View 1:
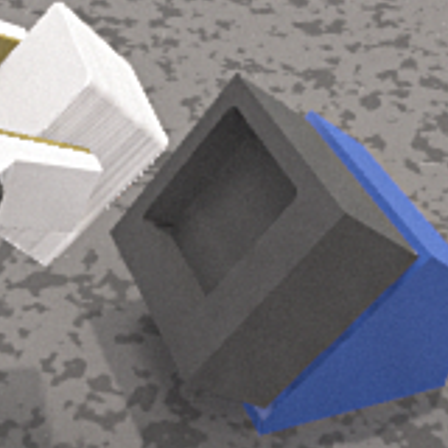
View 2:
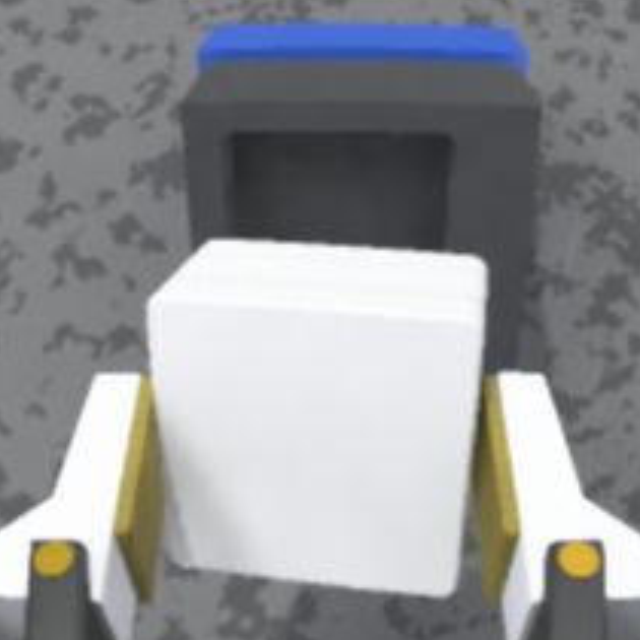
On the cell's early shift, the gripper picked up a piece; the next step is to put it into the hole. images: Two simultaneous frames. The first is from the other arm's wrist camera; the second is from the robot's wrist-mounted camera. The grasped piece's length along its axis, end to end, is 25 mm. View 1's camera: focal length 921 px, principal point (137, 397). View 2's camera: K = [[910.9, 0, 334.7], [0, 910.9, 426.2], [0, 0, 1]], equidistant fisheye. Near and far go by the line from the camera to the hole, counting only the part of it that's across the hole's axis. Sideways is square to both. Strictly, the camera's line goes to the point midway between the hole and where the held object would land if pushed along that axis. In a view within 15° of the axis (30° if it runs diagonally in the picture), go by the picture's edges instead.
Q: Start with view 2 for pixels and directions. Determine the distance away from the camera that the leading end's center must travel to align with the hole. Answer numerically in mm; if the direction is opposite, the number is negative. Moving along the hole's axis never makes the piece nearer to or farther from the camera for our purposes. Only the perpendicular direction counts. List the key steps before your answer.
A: View 2: leading end at (339, 377), hole at (338, 237)
View 1: leading end at (88, 163), hole at (213, 206)
Let g be the gap along the axis, d the offset away from view 2's camera, and s the offset to the right in view 2
s ≈ 1.8 mm
In view 2 it looks 21.2 mm out along the axis: 0.41 g + 0.91 d - 0.01 s = 21.2
In view 1 it looks 31.9 mm out along the axis: 0.76 g + 0.26 d - 0.59 s = 31.9
Solving: g = 41.8 mm, d = 4.5 mm
Final answer: -4.5
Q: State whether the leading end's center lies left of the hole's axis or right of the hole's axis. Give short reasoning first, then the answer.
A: Leading end at (339, 377), hole at (338, 237)
Gap along the axis ≈ 41.8 mm
Pushed straight in, it lands at (346, 259)
Its miss has a component of 9.7 px right
Scale that way ≈ 5.23 px/mm
Offset = 9.7 / 5.23 = 1.9 mm
Final answer: Right
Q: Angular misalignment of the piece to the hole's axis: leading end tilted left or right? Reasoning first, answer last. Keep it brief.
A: Leading end at (339, 377)
20 mm back along its center line: (315, 439)
If it were straight, that would be at (335, 457)
The difference has a component of 21.0 px left
At about 7.43 px/mm, that's 21.0 / 7.43 = 2.8 mm
Its rear end leans asin(2.8 / 20) = 8° that way, so its leading end points right
Final answer: Right
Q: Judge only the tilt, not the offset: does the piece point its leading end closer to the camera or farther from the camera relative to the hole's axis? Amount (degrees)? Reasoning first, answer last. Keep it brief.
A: Leading end at (339, 377)
20 mm back along its center line: (315, 439)
If it were straight, that would be at (335, 457)
The difference has a component of 15.4 px closer to the camera
At about 5.88 px/mm, that's 15.4 / 5.88 = 2.6 mm
Its rear end leans asin(2.6 / 20) = 7° that way, so its leading end points farther from the camera
Final answer: 7° farther
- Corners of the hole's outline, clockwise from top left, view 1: (233, 102), (300, 193), (192, 313), (140, 217)
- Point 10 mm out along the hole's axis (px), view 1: (187, 193)
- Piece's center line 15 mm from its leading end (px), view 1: (43, 128)
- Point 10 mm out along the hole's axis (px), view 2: (336, 260)
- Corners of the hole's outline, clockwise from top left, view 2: (220, 132), (456, 133), (444, 336), (234, 333)
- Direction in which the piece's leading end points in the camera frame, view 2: [0.17, -0.46, 0.87]
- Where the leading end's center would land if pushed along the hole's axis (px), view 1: (204, 222)
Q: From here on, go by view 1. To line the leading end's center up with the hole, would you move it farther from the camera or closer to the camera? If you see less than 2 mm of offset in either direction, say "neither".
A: neither
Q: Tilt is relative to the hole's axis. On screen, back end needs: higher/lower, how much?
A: Lower, 10°
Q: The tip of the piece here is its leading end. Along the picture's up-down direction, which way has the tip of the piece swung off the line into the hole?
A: Downward
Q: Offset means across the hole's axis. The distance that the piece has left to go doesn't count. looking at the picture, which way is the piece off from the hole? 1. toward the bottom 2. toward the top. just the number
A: 1
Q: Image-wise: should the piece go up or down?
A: Up
